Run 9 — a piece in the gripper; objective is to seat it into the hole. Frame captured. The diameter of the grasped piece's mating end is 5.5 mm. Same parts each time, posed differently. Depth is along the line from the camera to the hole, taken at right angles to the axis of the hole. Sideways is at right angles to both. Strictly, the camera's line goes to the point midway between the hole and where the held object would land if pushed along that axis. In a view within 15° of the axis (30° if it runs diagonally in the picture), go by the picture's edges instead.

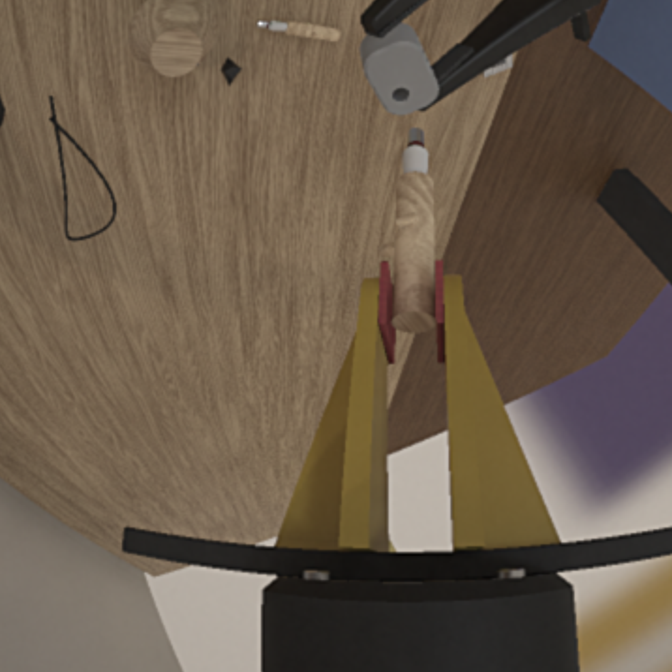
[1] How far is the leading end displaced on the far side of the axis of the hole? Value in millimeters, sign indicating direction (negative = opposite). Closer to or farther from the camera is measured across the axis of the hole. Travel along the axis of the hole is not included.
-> -3.3
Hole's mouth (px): (400, 95)
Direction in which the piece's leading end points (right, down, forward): [-0.04, -0.83, 0.55]

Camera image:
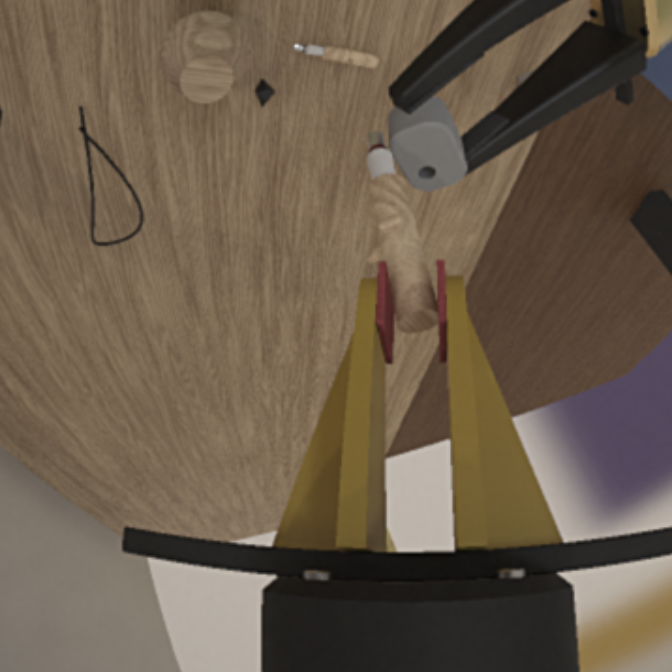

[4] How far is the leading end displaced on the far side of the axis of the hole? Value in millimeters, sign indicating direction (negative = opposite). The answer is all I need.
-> -19.5
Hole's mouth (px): (427, 173)
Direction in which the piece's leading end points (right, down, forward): [-0.25, -0.81, 0.53]

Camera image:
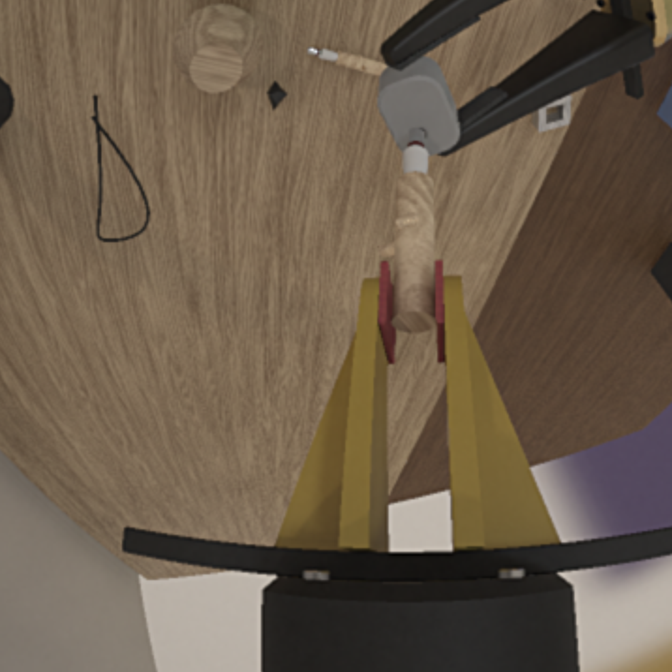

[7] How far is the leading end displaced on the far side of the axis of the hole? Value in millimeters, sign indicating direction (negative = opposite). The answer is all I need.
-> -3.7
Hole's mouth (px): (416, 135)
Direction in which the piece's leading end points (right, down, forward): [-0.04, -0.83, 0.55]

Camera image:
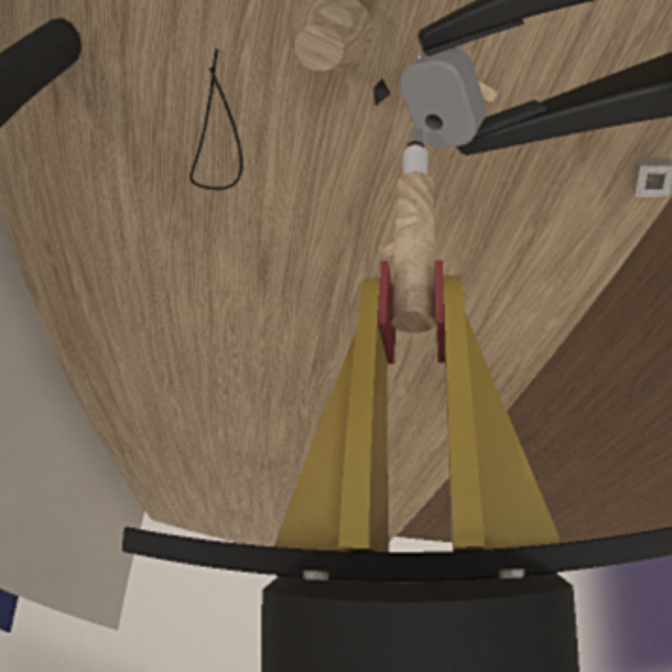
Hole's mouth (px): (433, 122)
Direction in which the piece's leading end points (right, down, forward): [-0.04, -0.83, 0.55]

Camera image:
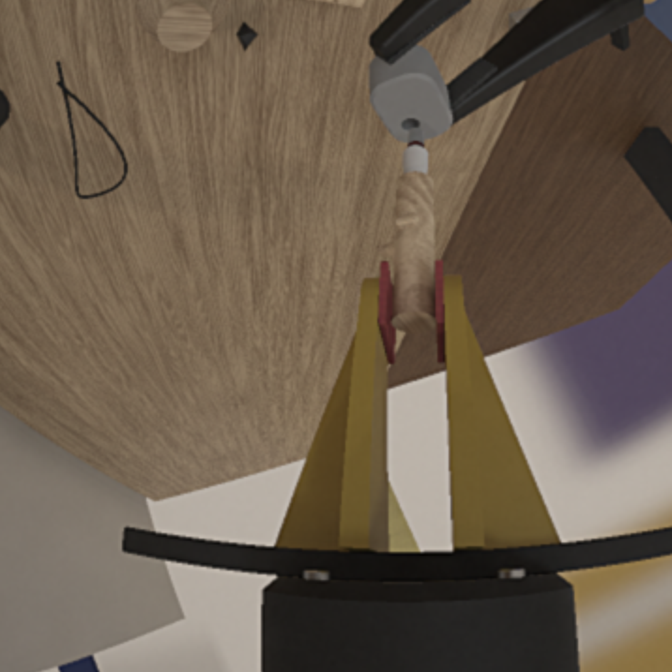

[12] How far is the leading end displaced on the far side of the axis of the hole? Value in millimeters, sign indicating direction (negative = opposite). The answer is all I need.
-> -2.7
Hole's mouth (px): (410, 125)
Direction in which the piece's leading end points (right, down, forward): [-0.04, -0.83, 0.55]

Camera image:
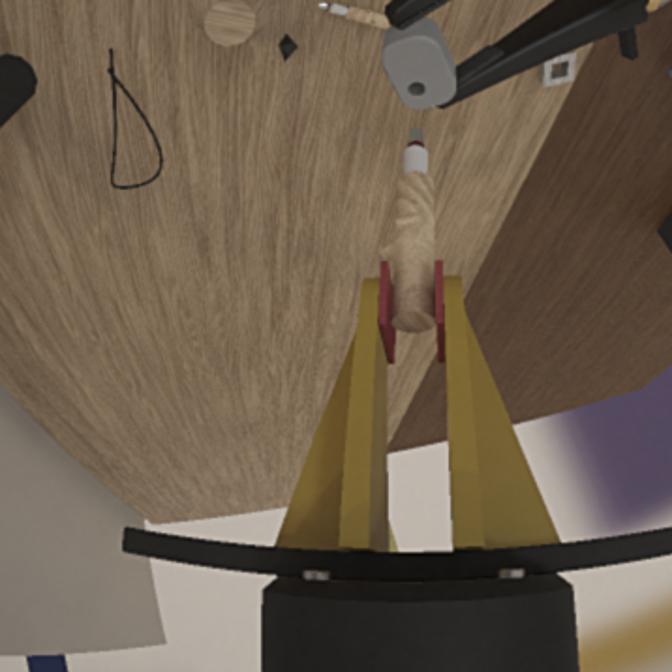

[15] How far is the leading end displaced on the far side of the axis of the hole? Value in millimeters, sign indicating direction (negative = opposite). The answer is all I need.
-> -1.5
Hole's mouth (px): (416, 89)
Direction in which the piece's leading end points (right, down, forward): [-0.04, -0.83, 0.55]

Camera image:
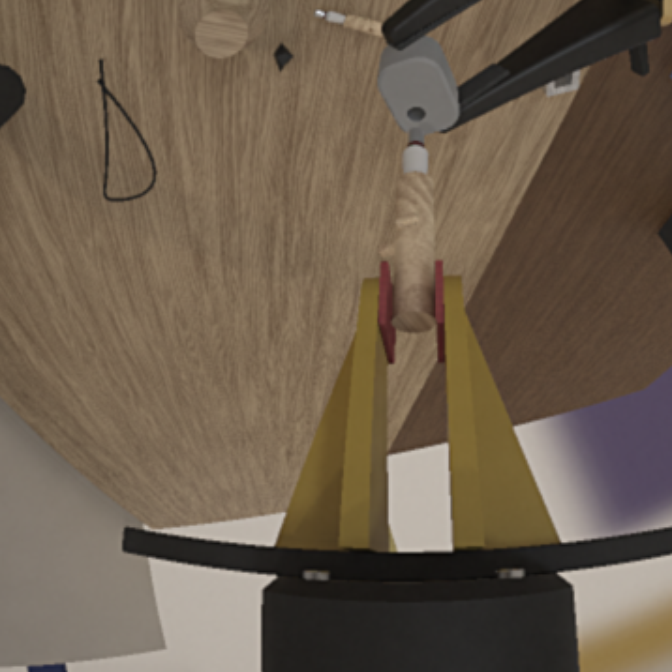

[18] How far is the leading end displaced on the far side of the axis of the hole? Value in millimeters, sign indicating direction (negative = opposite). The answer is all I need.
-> 0.0
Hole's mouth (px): (416, 114)
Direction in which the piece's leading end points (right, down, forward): [-0.04, -0.83, 0.55]
